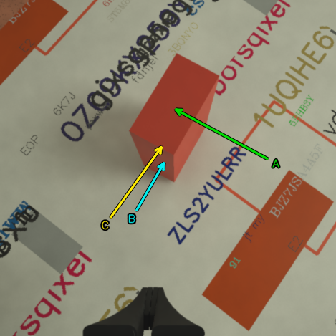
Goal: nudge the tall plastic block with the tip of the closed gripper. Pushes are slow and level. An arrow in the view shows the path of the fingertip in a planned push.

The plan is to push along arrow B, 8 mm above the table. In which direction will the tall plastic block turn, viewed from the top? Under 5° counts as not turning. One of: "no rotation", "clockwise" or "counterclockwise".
no rotation

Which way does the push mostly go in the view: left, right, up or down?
up

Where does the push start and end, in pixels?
From (136, 210) to (163, 163)
